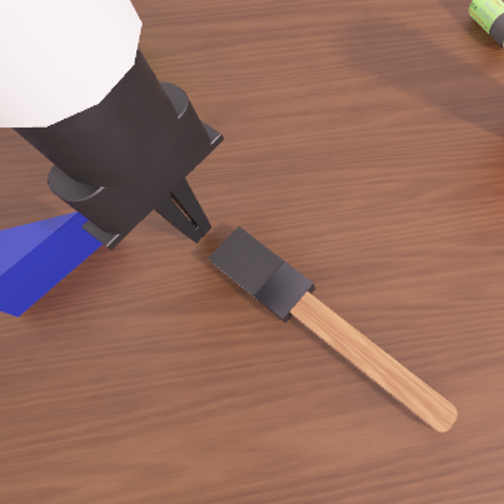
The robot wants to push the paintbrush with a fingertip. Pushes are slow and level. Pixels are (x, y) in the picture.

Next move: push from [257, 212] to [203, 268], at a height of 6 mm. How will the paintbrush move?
It slides, and turns counterclockwise by about 20° (seen from above).
